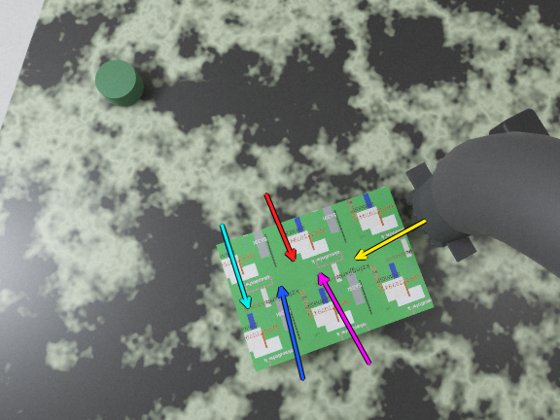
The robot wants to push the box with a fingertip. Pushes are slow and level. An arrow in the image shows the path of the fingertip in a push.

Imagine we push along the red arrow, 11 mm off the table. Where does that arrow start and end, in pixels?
From (266, 194) to (293, 258)

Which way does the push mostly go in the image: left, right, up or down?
down

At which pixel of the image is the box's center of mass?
(323, 276)

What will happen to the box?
It slides, and turns counterclockwise by about 15° (seen from above).
